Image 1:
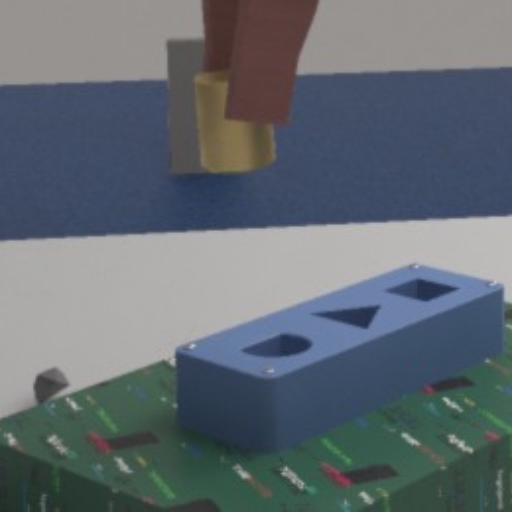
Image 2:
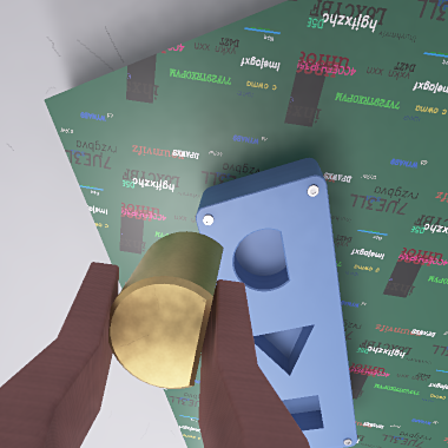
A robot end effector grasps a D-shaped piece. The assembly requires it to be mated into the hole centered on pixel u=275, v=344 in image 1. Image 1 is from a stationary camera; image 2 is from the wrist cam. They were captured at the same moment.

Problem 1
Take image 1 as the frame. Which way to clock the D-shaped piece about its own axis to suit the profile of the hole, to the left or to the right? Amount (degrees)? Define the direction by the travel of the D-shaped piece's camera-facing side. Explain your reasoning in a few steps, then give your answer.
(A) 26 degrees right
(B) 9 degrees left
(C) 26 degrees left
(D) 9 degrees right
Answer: Across its leading end, its midline runs from (206, 169) to (270, 158)
Matched to the hole, that would run from (214, 172) to (262, 155)
So it's rolled about 26° to the left
Answer: A
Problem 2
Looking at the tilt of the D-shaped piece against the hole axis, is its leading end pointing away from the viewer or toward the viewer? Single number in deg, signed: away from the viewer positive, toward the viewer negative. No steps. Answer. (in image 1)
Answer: 3
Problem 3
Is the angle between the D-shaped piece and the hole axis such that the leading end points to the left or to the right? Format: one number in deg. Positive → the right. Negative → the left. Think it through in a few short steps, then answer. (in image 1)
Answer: Leading end at (238, 164)
10 mm back along its center line: (236, 138)
If it were straight, that would be at (238, 137)
The difference has a component of 1.6 px to the left
At about 2.7 px/mm, that's 1.6 / 2.7 = 0.6 mm
Its tail end leans asin(0.6 / 10) = 3° that way, so its leading end points to the right
Answer: 3
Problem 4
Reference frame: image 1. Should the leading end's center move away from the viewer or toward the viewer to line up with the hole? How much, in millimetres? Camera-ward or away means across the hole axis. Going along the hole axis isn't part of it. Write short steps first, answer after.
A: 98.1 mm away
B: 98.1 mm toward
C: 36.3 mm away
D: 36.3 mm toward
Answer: Image 1: leading end at (238, 164), hole at (275, 344)
Image 2: leading end at (187, 280), hole at (265, 261)
Let g be the gap along the axis, d the offset away from image 1's camera, and s the offset to the right in image 1
s ≈ -12.9 mm
In image 1 it looks 66.2 mm out along the axis: 0.95 g + 0.33 d = 66.2
In image 2 it looks -21.3 mm across the axis (right is positive): 0.8 d - 0.6 s = -21.3
Solving: g = 82.3 mm, d = -36.3 mm
Answer: C
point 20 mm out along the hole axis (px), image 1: (274, 296)
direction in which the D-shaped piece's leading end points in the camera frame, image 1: [0.06, 0.98, 0.19]
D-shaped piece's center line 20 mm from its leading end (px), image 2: (177, 310)
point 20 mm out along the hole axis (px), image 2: (266, 280)
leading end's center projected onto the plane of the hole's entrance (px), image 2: (210, 193)
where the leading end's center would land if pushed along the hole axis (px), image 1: (242, 377)
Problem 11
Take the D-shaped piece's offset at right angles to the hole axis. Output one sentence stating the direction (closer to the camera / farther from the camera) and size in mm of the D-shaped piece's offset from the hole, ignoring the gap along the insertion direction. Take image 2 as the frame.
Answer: The D-shaped piece is 28.3 mm closer to the camera.
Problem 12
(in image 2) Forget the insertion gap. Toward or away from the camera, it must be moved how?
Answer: Away from the camera
